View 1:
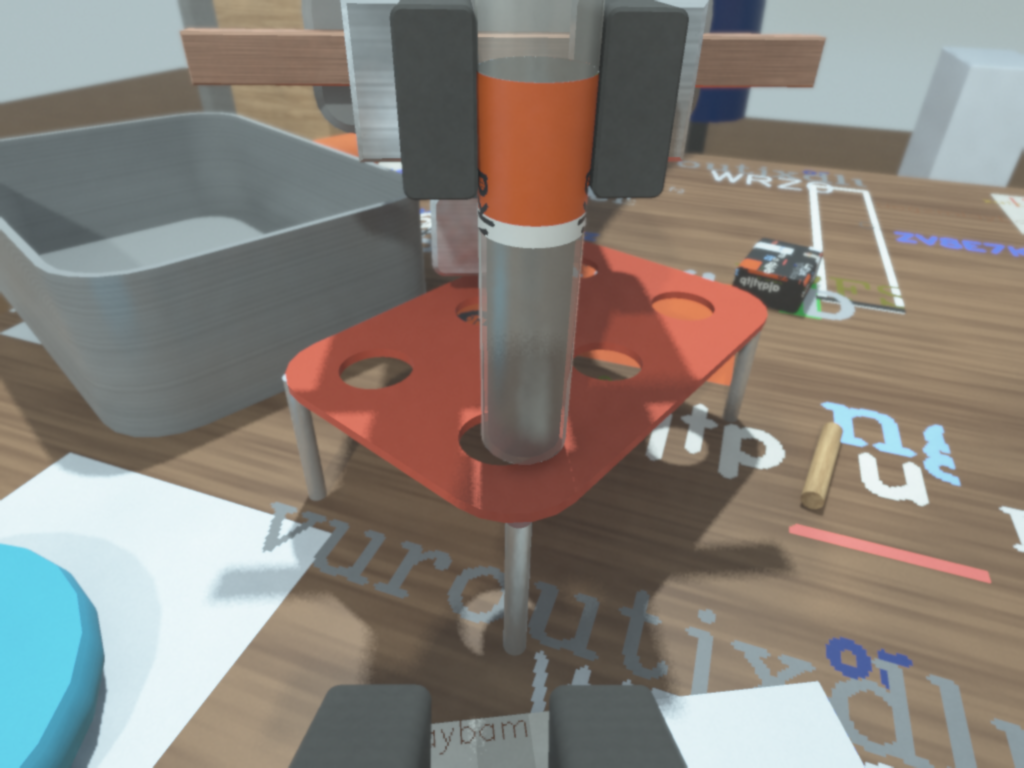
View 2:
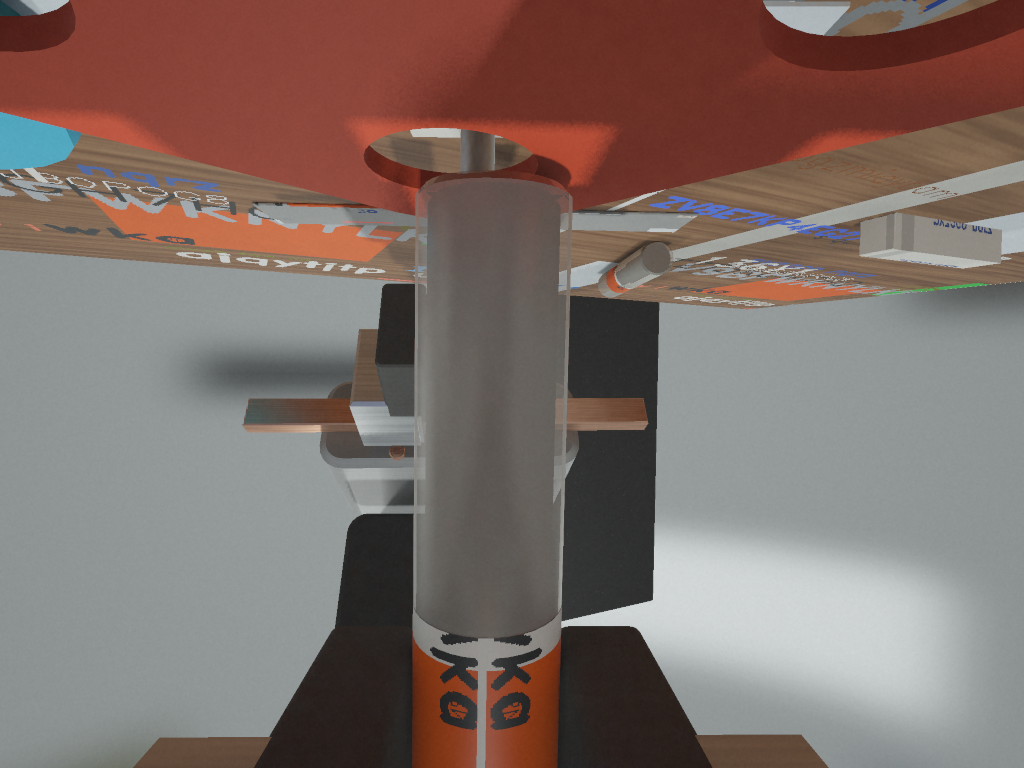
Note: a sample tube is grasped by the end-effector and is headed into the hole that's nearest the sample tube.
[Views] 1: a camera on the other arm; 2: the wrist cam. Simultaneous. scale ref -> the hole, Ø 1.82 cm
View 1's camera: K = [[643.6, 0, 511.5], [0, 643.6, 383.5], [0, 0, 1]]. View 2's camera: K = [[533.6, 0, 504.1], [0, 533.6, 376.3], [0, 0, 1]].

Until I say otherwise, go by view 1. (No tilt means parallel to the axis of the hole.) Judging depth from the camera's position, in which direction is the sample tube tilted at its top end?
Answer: Toward the camera's position
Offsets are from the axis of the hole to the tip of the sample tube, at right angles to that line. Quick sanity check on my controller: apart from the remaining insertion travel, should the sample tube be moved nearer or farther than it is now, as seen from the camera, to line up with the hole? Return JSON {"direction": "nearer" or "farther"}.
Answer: {"direction": "farther"}
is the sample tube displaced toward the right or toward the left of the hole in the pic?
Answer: toward the right
